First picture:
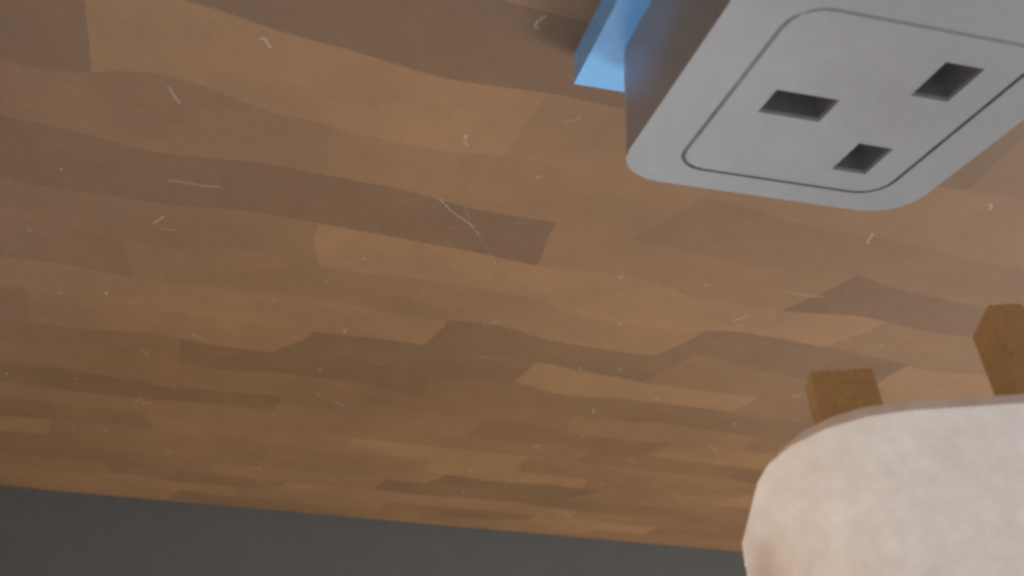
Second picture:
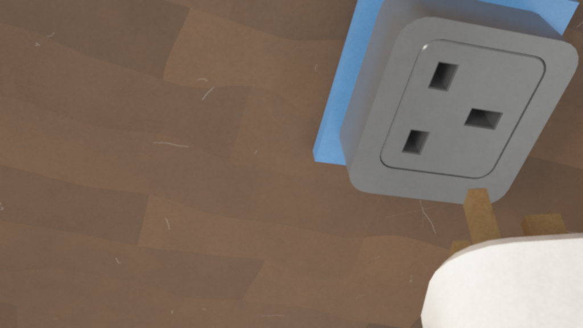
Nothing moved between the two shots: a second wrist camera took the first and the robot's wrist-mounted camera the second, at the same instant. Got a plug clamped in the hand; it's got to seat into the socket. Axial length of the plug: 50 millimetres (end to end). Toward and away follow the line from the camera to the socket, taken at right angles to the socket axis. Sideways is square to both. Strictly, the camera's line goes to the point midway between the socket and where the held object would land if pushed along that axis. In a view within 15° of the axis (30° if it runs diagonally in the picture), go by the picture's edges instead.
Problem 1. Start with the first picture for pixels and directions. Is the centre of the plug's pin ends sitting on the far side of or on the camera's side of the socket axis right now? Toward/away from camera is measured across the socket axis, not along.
Camera's side

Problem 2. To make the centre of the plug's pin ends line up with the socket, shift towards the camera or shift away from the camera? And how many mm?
Away, 1.7 mm

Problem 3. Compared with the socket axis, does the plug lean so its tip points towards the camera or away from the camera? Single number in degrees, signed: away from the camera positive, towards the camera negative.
13

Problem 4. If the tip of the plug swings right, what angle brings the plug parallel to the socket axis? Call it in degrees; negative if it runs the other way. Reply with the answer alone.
8

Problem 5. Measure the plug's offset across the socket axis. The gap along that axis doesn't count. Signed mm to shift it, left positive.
2.4 mm

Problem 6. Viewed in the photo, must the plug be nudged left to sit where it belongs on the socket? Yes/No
Yes

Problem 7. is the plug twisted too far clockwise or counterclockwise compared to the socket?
counterclockwise
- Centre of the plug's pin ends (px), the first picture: (895, 372)
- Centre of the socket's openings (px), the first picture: (844, 113)
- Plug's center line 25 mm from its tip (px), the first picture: (952, 554)
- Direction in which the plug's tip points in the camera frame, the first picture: [-0.03, -0.79, 0.61]
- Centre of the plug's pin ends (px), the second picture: (506, 219)
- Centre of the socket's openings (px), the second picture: (459, 115)
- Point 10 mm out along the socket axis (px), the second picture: (471, 135)
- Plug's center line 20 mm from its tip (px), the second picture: (531, 299)
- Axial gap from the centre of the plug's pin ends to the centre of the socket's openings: 41.0 mm
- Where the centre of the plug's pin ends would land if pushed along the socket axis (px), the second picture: (452, 123)
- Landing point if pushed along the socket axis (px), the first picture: (861, 104)
